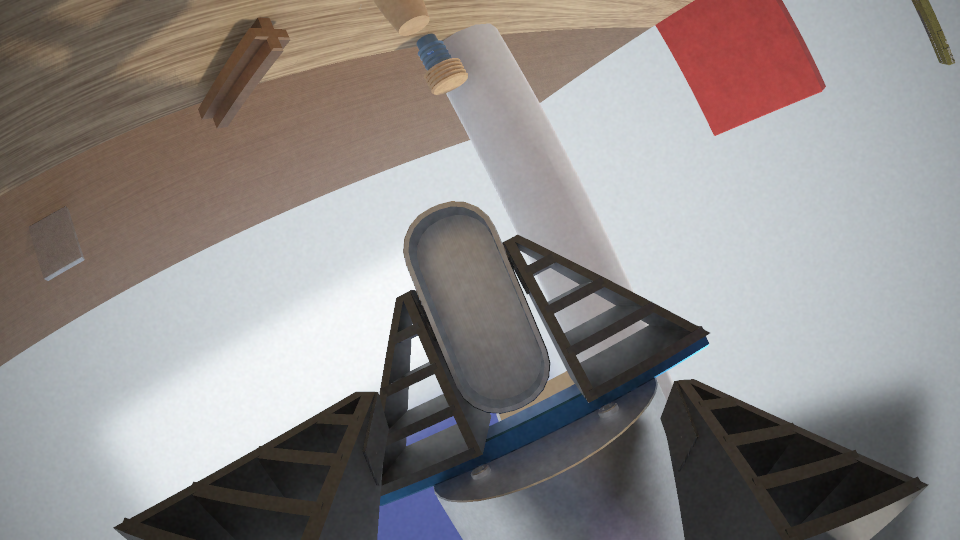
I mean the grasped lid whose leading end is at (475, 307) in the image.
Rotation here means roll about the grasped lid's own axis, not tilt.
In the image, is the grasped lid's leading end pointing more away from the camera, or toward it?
Toward
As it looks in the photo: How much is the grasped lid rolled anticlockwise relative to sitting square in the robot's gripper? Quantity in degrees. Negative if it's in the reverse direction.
-4
